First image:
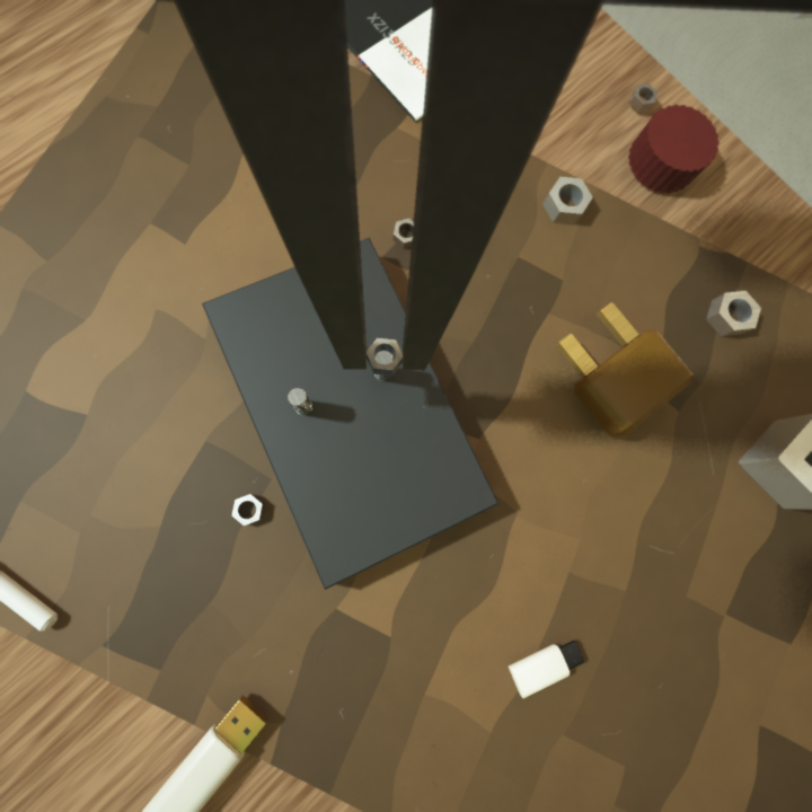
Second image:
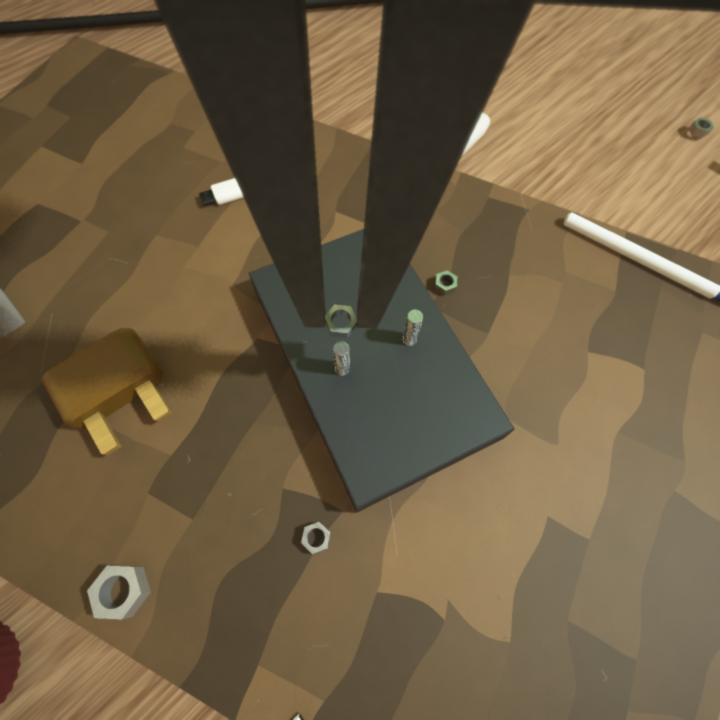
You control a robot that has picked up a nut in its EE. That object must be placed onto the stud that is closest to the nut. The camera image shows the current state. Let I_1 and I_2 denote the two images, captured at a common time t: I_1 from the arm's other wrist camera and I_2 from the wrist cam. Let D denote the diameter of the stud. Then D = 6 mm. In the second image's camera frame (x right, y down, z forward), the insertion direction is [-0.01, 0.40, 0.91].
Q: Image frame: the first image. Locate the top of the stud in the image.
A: (384,358)
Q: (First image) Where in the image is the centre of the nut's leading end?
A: (384,360)
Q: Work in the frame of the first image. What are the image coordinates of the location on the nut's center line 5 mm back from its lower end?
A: (384,354)
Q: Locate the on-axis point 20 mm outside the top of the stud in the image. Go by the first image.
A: (386,340)
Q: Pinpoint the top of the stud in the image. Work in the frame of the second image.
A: (341,347)
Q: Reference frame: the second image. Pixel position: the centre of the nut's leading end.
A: (340,324)
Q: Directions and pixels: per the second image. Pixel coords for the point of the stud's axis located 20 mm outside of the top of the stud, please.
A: (339,321)
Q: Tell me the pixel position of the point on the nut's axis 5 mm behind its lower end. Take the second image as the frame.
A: (341,318)
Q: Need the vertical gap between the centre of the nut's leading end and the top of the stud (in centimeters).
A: 1.12
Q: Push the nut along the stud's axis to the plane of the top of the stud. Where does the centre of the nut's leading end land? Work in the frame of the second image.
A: (341,339)
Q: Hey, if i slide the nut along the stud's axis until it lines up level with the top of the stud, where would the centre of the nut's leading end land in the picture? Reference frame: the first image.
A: (383,369)
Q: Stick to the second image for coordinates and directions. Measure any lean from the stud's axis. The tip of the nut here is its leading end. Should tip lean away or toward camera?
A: toward
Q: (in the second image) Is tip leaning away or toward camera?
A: away
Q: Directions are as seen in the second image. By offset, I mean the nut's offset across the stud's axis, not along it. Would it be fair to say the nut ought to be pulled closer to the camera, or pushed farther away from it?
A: pulled
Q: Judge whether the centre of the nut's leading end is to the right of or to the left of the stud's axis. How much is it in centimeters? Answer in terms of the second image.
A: 0.04 cm right
